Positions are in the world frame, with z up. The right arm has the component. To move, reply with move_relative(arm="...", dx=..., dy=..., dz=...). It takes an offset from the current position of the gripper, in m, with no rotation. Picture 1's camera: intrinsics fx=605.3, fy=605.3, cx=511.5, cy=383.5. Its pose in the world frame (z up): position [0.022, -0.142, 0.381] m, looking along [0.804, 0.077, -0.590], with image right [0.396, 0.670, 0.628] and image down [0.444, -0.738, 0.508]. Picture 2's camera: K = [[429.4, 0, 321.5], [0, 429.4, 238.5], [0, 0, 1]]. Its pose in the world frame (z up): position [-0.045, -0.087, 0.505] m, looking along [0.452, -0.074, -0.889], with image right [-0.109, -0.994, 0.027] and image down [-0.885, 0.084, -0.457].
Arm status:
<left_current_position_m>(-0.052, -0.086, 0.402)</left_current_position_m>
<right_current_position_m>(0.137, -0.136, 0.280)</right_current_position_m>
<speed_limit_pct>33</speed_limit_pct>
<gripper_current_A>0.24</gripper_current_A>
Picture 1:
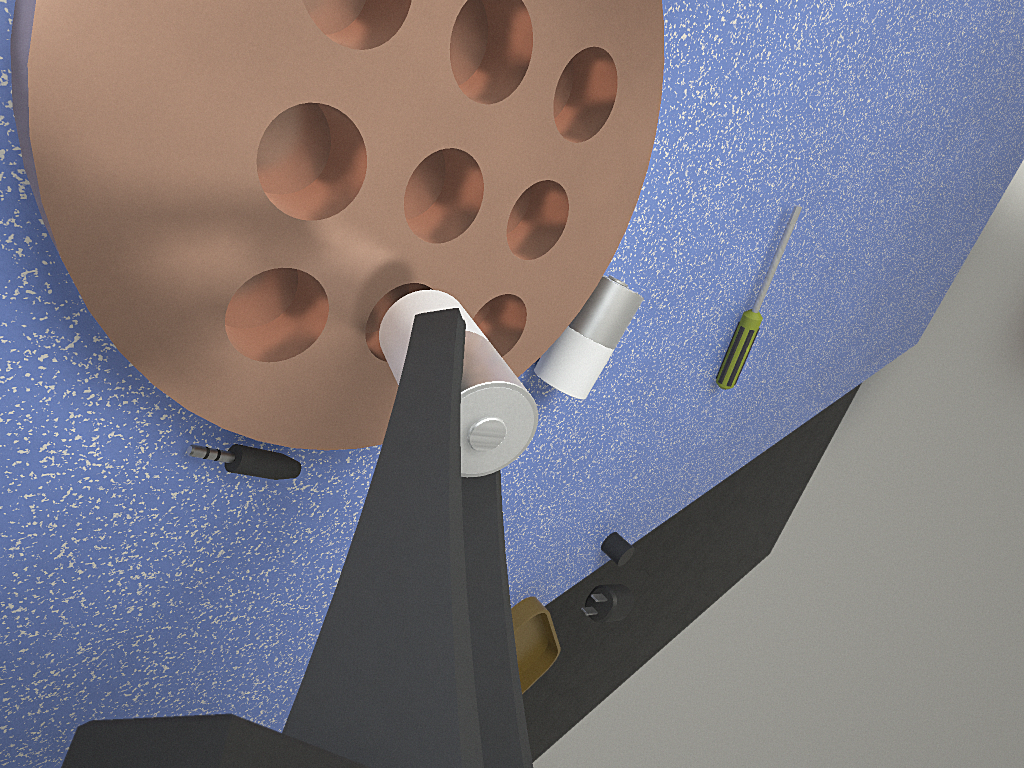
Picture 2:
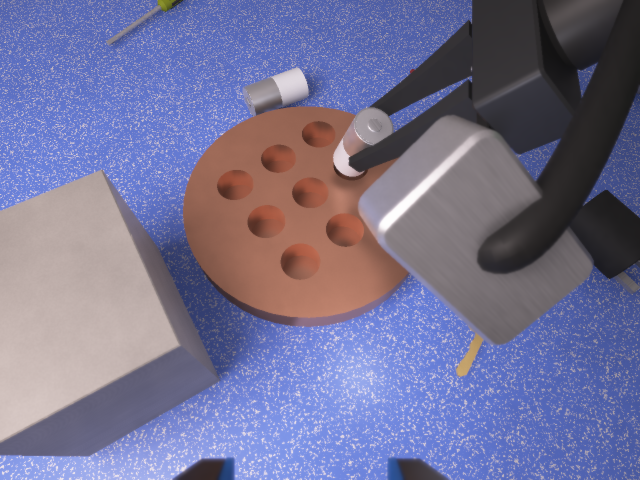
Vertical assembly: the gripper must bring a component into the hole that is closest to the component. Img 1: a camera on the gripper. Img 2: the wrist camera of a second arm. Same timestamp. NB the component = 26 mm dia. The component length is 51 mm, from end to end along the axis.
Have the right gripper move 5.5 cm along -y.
move_relative(arm="right", dx=0.000, dy=-0.055, dz=0.000)

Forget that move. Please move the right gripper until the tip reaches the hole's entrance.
move_relative(arm="right", dx=0.003, dy=-0.002, dz=-0.011)
